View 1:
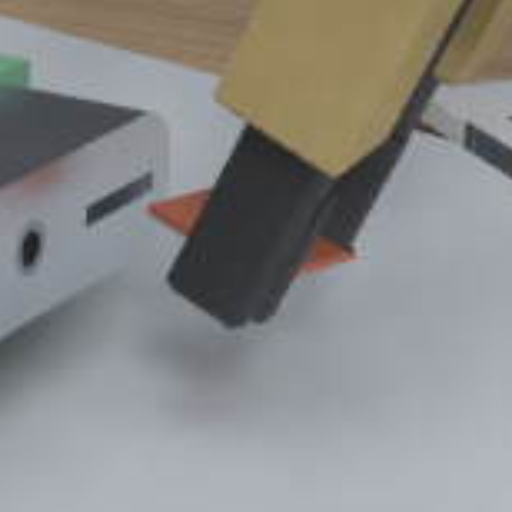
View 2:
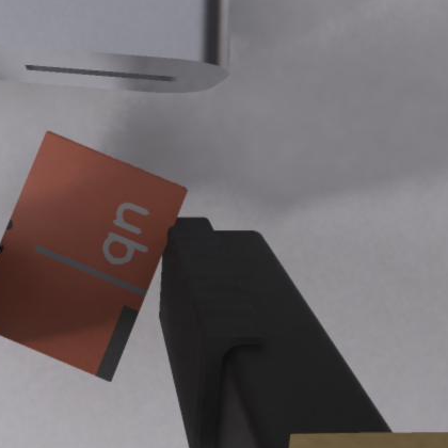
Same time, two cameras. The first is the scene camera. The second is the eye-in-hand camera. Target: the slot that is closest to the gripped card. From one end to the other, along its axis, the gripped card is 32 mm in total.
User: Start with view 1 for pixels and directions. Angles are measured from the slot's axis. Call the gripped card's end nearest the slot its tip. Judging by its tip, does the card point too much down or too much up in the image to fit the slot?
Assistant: up

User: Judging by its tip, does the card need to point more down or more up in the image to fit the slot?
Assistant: down
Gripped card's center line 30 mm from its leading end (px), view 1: [304, 263]
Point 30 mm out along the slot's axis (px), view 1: [260, 228]
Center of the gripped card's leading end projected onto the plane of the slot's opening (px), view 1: [128, 183]
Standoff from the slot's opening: 14 mm
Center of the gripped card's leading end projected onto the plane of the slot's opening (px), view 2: [122, 72]

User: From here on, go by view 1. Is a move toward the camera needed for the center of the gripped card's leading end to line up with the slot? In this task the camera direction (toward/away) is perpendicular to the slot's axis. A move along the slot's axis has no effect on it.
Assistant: Yes

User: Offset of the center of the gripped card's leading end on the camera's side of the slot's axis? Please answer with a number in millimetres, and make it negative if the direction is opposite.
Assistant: -2
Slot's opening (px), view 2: [103, 73]
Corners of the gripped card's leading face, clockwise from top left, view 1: [147, 203], [238, 180], [236, 190], [146, 213]

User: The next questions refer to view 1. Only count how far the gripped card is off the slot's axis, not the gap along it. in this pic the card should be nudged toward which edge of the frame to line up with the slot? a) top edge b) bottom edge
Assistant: b

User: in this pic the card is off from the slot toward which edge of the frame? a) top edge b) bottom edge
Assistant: a
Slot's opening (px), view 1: [120, 198]

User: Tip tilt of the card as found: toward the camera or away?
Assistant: As found, the tip is tilted 14° away from the camera.
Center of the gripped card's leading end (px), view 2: [116, 159]
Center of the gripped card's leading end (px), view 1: [193, 196]
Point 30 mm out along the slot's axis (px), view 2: [89, 260]
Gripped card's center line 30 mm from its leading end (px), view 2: [44, 337]

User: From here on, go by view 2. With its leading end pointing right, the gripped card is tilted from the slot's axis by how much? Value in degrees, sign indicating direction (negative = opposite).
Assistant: +18

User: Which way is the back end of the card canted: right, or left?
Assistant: It's canted left.
